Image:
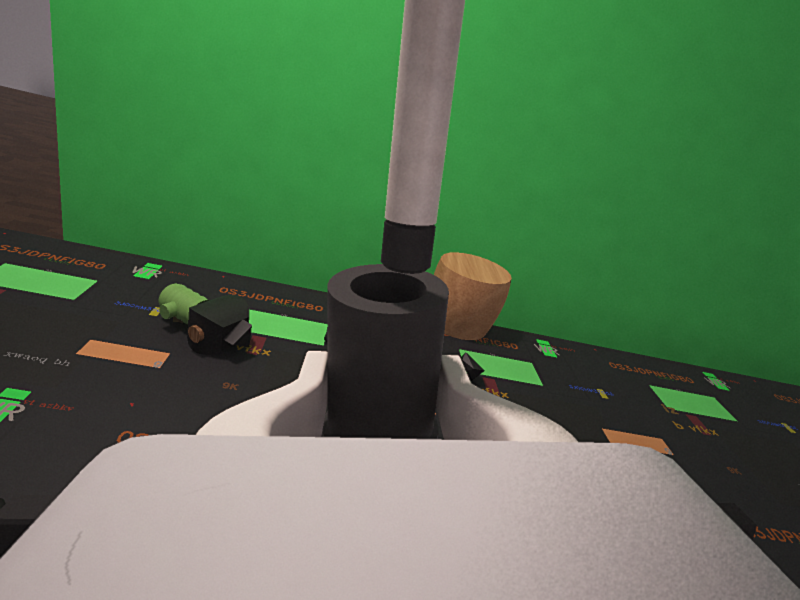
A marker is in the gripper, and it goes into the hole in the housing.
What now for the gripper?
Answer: Tilt the marker's back end 2 degrees left and 5 degrees to the near side, pivoting on its leading end. Shift the marker 0.37 cm left and 0.33 cm to the far side. Then guide it straight in.

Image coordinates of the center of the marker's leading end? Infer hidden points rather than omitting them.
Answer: (405, 267)

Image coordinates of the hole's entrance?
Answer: (388, 286)

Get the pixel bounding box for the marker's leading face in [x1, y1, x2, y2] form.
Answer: [384, 261, 425, 273]

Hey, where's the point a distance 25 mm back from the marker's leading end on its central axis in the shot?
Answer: (417, 155)

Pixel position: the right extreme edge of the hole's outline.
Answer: (426, 288)

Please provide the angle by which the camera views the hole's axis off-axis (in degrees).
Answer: 66

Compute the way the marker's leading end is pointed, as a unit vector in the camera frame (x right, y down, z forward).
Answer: [-0.10, 0.93, 0.34]

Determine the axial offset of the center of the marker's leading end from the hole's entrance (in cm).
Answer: 0.65

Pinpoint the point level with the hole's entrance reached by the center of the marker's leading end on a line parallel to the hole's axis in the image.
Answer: (403, 292)
